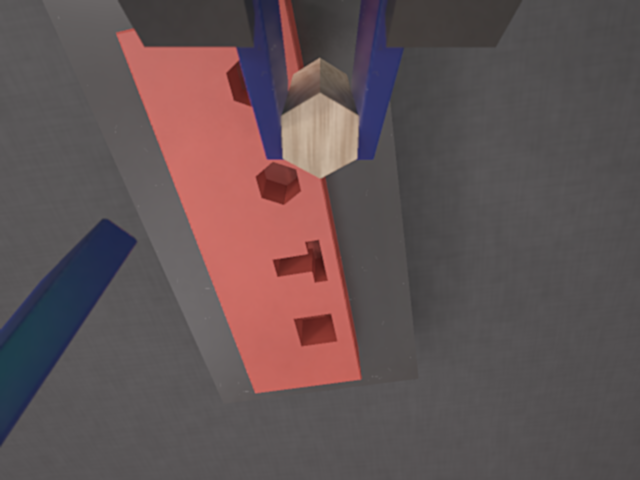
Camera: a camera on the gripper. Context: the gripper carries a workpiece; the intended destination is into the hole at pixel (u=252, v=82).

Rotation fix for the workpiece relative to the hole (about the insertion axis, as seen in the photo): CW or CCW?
CCW
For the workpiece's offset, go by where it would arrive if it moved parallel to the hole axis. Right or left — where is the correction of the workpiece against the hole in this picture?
Left
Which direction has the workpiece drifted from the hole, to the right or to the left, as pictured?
It has drifted to the right.
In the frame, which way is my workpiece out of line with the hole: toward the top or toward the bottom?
top
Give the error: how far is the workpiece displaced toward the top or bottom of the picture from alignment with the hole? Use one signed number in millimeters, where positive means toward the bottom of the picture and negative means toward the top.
-1 mm
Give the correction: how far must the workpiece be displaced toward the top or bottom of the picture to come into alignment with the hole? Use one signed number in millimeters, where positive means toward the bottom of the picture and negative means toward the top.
+1 mm
